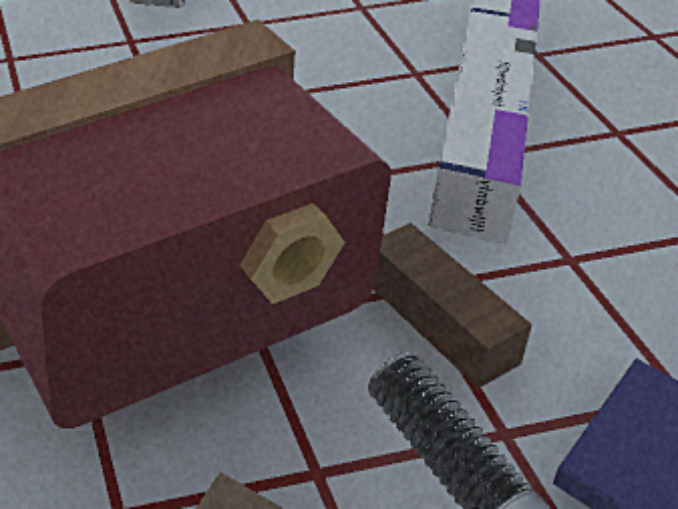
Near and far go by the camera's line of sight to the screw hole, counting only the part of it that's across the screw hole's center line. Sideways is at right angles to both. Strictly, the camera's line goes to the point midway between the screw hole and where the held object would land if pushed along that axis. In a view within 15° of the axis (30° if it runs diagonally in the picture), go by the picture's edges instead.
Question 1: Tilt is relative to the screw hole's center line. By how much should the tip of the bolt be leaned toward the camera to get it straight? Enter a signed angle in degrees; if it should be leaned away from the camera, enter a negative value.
-4°
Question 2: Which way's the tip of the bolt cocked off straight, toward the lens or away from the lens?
Toward
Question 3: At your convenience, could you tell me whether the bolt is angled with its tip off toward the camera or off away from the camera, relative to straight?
Toward
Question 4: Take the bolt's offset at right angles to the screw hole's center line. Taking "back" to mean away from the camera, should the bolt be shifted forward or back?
back
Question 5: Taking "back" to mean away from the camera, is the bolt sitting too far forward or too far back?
too far forward
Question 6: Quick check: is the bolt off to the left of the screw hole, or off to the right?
It's off to the left.
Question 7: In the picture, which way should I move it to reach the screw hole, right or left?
right
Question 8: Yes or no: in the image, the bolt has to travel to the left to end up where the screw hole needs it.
No
